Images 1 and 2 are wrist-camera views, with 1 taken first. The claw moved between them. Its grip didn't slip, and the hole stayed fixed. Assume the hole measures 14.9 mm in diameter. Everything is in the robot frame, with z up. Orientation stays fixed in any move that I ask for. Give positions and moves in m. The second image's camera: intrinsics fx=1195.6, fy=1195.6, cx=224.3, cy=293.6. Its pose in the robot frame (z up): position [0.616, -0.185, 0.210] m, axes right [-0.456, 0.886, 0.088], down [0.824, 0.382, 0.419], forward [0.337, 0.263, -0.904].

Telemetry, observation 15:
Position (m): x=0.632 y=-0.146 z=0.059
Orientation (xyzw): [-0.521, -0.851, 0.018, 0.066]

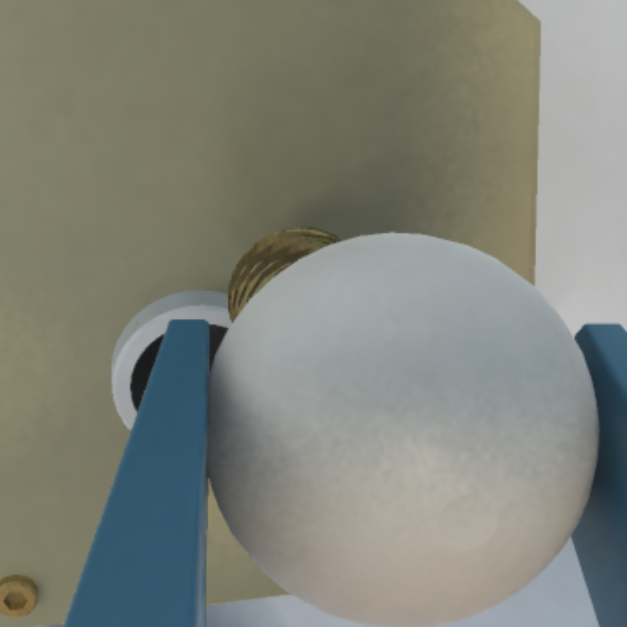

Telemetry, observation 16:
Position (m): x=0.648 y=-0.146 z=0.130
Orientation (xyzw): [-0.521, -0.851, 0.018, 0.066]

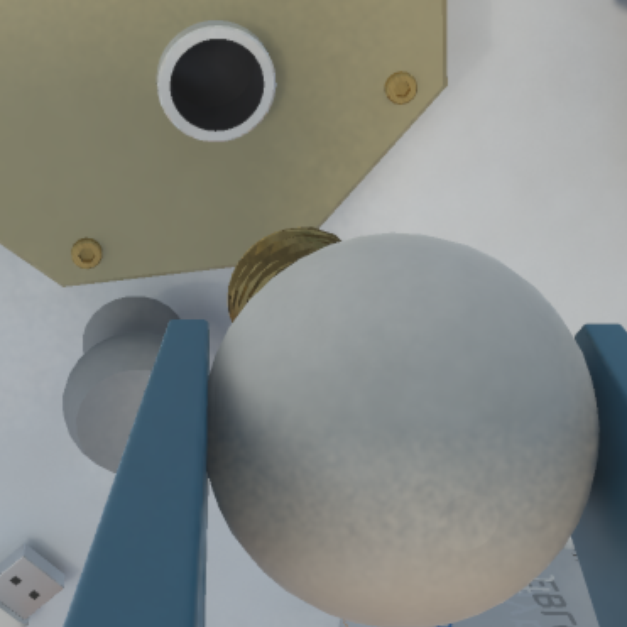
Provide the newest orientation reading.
[-0.521, -0.851, 0.018, 0.066]
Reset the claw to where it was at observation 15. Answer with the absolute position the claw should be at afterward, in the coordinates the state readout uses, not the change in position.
x=0.632 y=-0.146 z=0.059
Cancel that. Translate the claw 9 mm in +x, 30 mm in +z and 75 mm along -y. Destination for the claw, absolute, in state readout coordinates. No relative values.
x=0.657 y=-0.221 z=0.160
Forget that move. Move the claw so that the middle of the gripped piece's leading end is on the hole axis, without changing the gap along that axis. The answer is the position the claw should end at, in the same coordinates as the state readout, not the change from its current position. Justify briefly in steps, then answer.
Now at x=0.648 y=-0.146 z=0.130
Move by x=0.001 y=-0.001 z=0.000
x: 0.648 + 0.001 = 0.649
y: -0.146 - 0.001 = -0.147
z: 0.130 + 0.000 = 0.130
So: x=0.649 y=-0.147 z=0.130
